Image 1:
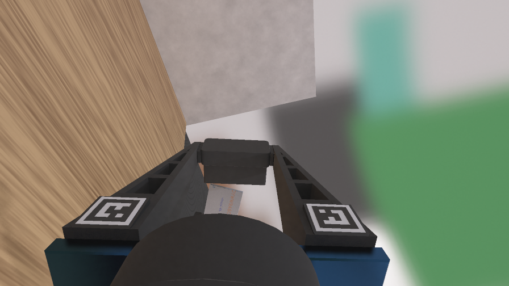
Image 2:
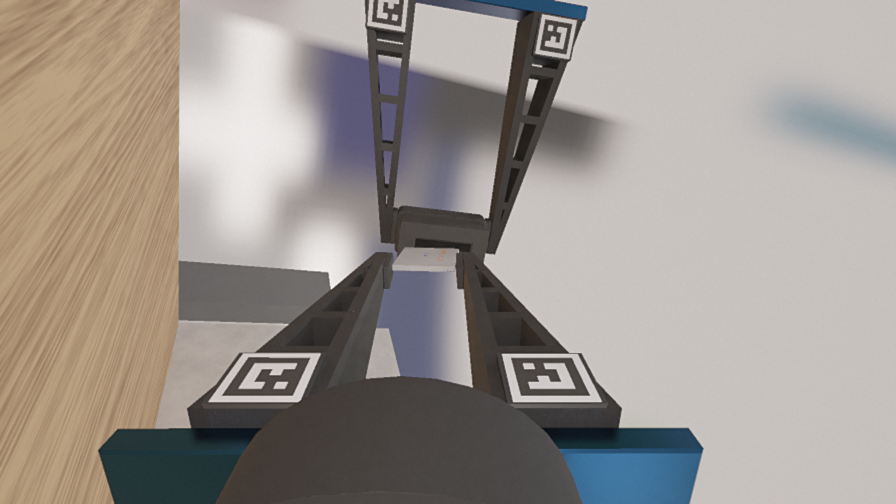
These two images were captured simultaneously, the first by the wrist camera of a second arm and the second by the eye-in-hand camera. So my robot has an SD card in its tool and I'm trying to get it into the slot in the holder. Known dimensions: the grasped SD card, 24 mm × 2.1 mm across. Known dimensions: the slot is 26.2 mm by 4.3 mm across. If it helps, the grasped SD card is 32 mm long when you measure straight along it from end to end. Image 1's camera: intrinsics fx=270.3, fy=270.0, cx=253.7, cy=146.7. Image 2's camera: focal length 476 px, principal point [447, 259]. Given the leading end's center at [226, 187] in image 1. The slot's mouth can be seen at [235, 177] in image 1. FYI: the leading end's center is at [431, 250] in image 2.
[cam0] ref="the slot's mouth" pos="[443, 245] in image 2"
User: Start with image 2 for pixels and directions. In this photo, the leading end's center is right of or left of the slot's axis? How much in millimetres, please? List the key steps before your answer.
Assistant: Leading end at [431, 250], slot at [443, 245]
Gap along the axis ≈ 8.7 mm
Pushed straight in, it lands at [430, 244]
Its miss has a component of 12.0 px left
Scale that way ≈ 2.16 px/mm
Offset = 12.0 / 2.16 = 5.6 mm
Final answer: 5.6 mm left
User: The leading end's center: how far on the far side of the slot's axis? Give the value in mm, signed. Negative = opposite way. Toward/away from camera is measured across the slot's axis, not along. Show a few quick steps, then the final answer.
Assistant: Image 2: leading end at [431, 250], slot at [443, 245]
Image 1: leading end at [226, 187], slot at [235, 177]
Let g be the gap along the axis, d the offset away from image 2's camera, and s the offset to the right in image 2
s ≈ -5.6 mm
In image 2 it looks 0.7 mm out along the axis: 0.34 g + 0.94 d + 0.04 s = 0.7
In image 1 it looks 7.6 mm out along the axis: 0.87 g - 0.45 d + 0.18 s = 7.6
Solving: g = 8.8 mm, d = -2.2 mm
Final answer: -2.2
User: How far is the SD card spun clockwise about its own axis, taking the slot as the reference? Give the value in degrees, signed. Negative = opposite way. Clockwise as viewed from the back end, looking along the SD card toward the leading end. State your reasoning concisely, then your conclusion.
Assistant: Across its leading end, its midline runs from [404, 249] to [458, 251]
Matched to the slot, that would run from [405, 246] to [458, 254]
So it's rolled about 7° counterclockwise
Final answer: -7
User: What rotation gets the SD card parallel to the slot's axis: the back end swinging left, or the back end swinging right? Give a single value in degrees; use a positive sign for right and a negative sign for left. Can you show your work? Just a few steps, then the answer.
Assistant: Leading end at [431, 250]
30 mm back along its center line: [424, 267]
If it were straight, that would be at [436, 276]
The difference has a component of 10.1 px left
At about 2.6 px/mm, that's 10.1 / 2.6 = 3.9 mm
Its back end leans asin(3.9 / 30) = 7° that way, so its leading end points right
Final answer: +7
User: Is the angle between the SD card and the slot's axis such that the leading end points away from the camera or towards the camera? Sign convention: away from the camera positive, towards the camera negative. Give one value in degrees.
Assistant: +9
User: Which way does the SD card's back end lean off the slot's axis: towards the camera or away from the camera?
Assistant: towards
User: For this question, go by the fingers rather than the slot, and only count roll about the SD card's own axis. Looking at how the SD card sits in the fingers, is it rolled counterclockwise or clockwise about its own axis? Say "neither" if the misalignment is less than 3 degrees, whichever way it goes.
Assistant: neither
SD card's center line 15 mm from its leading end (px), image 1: [222, 206]
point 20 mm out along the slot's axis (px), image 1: [234, 201]
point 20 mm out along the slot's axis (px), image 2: [447, 261]
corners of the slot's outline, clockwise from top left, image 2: [415, 238], [471, 244], [470, 253], [414, 247]
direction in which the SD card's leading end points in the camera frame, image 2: [0.07, -0.23, 0.97]
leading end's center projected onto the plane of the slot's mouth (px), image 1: [226, 177]
